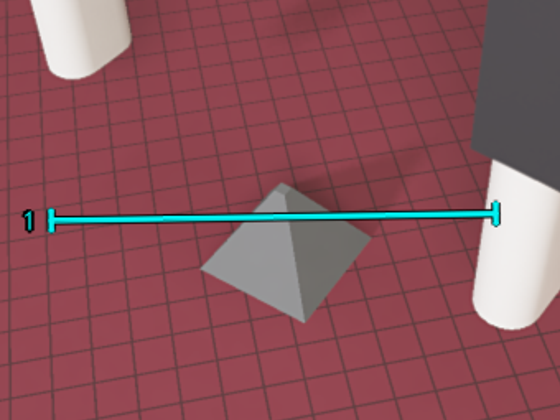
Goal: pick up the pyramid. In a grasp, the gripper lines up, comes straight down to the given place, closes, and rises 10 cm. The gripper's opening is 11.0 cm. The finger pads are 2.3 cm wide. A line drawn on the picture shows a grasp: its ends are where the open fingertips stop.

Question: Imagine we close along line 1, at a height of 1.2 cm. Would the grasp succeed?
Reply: No
